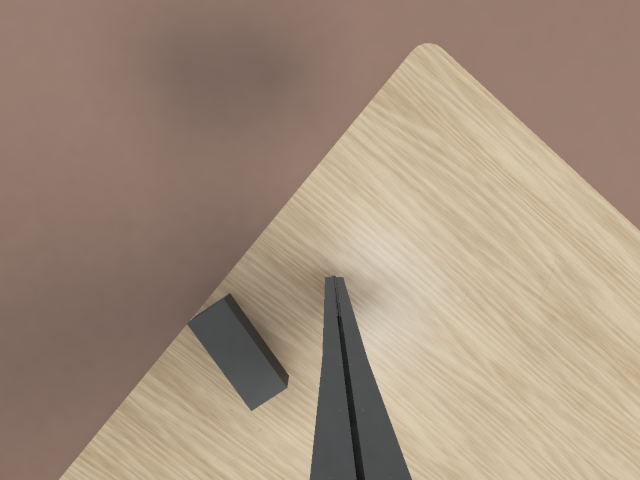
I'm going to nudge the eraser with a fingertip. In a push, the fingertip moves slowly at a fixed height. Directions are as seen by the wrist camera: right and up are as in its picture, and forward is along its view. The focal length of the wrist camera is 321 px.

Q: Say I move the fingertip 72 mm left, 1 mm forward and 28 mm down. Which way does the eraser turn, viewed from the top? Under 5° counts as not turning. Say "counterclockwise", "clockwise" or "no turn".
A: counterclockwise

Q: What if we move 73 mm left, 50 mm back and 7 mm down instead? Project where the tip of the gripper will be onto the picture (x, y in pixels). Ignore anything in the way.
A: (132, 330)
